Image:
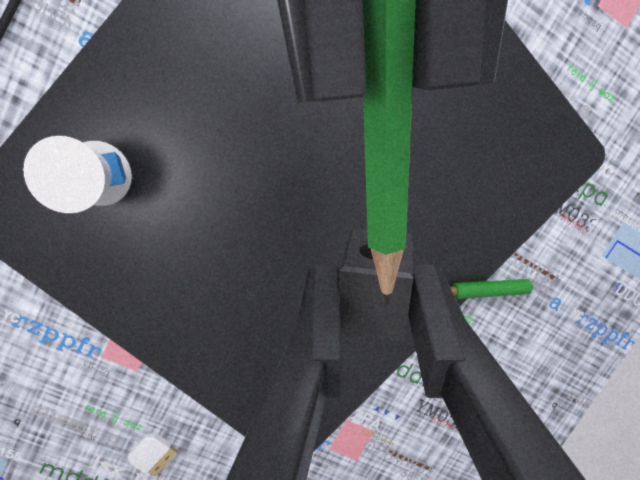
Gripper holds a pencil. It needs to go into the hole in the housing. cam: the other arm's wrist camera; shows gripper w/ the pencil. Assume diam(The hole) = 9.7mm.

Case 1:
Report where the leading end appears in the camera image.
(386, 304)
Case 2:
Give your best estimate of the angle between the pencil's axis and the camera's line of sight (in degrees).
44°
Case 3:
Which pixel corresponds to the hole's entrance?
(375, 251)
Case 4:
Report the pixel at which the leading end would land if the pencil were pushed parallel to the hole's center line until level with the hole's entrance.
(385, 313)
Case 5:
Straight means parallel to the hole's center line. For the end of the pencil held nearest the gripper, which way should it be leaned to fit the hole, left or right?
right
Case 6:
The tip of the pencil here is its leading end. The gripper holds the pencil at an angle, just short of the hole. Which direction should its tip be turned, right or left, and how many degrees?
Left, 4 degrees
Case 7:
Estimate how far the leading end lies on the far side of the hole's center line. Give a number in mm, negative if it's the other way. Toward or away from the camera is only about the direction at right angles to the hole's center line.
-28.7
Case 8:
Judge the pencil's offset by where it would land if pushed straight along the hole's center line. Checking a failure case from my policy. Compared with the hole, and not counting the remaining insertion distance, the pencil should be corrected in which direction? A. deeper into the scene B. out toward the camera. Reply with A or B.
A
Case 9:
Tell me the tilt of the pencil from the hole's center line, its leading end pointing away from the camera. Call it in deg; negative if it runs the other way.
+8
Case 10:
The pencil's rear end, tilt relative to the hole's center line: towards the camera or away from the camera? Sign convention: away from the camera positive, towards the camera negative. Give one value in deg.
-8
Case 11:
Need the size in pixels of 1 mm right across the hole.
3.3
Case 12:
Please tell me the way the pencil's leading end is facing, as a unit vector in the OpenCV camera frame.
[0.11, 0.79, 0.60]
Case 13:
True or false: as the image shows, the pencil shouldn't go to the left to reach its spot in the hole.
False
